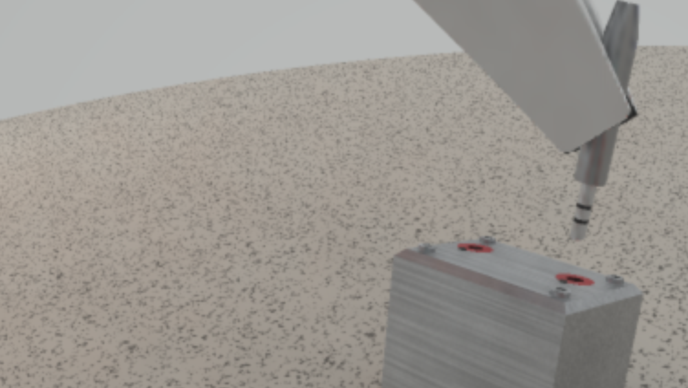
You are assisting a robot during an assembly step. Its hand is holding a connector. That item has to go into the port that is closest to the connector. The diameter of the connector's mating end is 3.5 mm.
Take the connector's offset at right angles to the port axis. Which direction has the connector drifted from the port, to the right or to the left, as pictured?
It has drifted to the left.

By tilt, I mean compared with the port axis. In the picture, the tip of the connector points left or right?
left

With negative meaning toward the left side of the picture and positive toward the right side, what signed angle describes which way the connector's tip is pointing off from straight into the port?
-3.2°

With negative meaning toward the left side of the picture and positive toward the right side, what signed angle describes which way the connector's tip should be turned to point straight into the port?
+3.2°

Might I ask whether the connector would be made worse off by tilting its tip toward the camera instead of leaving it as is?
No

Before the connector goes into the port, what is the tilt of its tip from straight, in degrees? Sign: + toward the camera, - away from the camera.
-8.2°

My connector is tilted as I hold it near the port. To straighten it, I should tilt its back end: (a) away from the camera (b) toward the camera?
a
